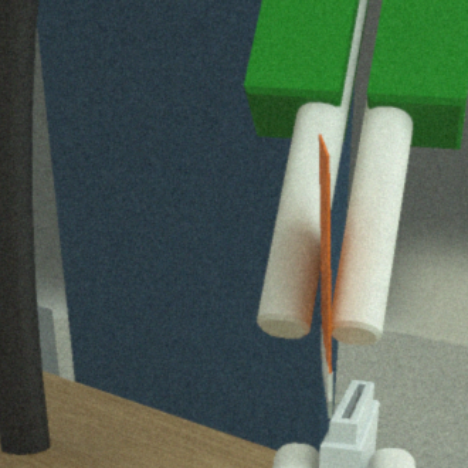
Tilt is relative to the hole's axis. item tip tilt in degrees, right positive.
3.0
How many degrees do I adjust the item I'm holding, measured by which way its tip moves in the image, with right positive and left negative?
-3.0°
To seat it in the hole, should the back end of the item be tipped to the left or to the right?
right
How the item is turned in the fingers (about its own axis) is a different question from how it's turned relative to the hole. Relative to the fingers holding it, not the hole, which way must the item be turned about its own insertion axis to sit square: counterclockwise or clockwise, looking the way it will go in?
Clockwise
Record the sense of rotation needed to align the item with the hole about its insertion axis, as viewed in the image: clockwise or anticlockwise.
clockwise
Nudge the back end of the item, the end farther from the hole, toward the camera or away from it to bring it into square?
Away from it
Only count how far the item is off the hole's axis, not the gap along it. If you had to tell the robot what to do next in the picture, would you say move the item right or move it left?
I'd say move it right.
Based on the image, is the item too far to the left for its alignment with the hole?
Yes
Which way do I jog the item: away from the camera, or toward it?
away
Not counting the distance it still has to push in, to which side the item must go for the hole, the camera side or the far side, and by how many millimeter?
To the far side, 4.6 mm.
